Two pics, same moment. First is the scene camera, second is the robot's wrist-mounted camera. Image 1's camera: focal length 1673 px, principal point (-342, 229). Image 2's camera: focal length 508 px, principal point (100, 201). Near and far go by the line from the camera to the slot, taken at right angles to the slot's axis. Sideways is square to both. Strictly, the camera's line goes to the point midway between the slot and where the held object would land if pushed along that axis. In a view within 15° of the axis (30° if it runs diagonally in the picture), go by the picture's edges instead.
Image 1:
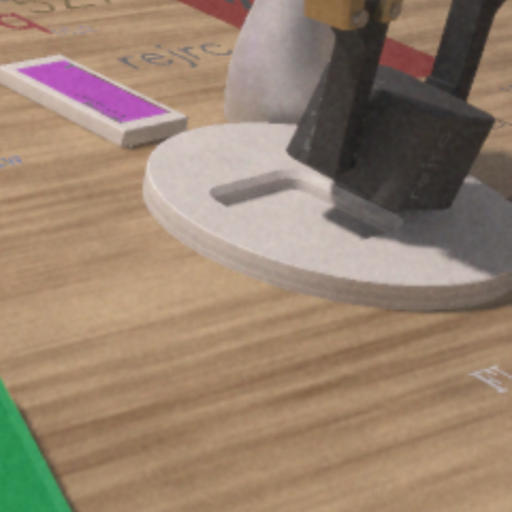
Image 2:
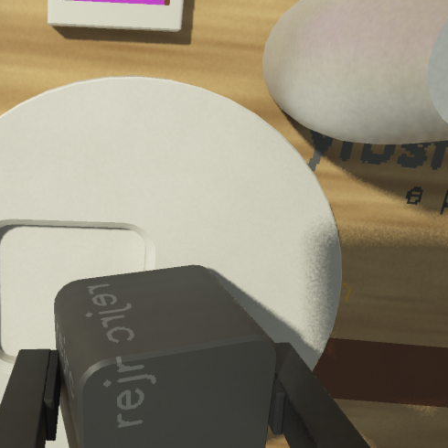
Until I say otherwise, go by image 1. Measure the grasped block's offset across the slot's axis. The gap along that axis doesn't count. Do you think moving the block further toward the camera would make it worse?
No

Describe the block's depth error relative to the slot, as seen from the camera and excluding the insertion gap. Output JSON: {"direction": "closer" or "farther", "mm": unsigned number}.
{"direction": "farther", "mm": 11}

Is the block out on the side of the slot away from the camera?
Yes

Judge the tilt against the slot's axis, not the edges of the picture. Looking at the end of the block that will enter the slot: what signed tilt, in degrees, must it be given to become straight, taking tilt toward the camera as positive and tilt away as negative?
-9°

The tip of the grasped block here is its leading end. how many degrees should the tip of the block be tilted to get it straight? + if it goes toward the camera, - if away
-9°

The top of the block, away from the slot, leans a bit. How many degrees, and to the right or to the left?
10° to the right

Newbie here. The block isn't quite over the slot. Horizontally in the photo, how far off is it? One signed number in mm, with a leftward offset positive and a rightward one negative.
-14 mm

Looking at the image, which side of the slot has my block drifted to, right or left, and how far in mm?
Right, 14 mm
